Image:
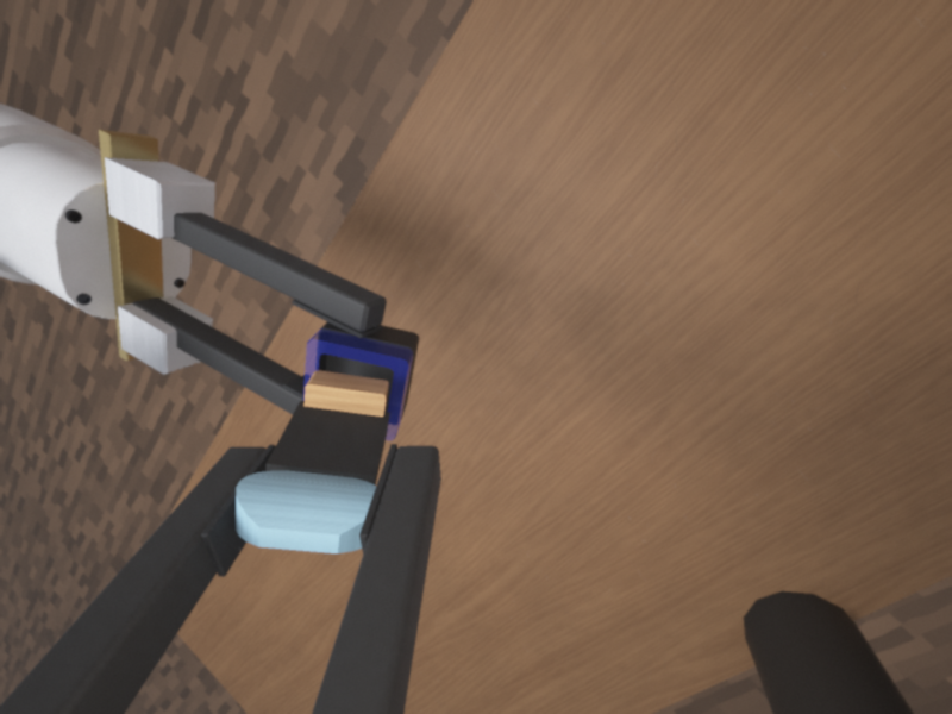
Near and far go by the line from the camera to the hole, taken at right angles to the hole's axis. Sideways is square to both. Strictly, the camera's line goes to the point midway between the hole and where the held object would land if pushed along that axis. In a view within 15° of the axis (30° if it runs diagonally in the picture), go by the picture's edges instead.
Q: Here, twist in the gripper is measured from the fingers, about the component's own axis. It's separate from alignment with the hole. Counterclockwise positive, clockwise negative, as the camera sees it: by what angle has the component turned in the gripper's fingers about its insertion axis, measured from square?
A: -14°
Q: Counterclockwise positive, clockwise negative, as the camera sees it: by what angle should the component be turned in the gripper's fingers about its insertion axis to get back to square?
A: 14°
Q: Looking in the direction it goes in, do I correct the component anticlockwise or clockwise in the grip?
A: anticlockwise
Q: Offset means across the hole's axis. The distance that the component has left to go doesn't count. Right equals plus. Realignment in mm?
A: -1 mm
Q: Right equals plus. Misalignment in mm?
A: 1 mm
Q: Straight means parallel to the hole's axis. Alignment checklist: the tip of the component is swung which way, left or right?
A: left
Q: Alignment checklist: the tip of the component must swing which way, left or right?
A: right
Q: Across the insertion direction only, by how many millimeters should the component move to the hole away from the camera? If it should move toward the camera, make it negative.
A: -2 mm
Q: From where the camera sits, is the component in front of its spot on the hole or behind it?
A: behind
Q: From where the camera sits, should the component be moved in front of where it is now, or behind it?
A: in front
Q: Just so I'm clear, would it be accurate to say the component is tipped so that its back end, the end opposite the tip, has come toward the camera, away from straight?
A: Yes
